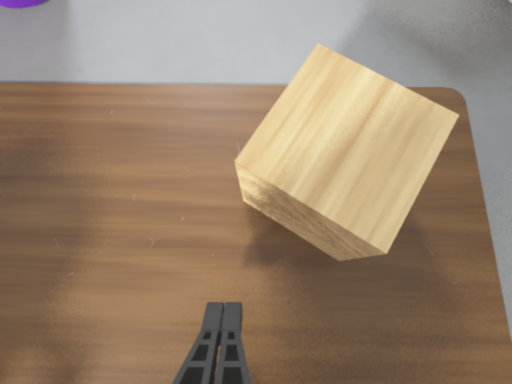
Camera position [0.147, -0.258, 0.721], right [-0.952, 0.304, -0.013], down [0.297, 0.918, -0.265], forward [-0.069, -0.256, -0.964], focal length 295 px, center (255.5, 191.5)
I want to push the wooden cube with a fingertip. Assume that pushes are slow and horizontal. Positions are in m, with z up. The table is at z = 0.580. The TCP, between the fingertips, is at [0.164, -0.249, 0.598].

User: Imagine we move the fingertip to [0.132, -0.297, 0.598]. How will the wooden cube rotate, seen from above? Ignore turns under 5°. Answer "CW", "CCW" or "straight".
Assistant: CW

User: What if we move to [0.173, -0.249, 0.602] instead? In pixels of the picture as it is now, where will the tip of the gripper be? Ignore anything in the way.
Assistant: [202, 317]

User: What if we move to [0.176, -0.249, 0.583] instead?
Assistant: [202, 313]
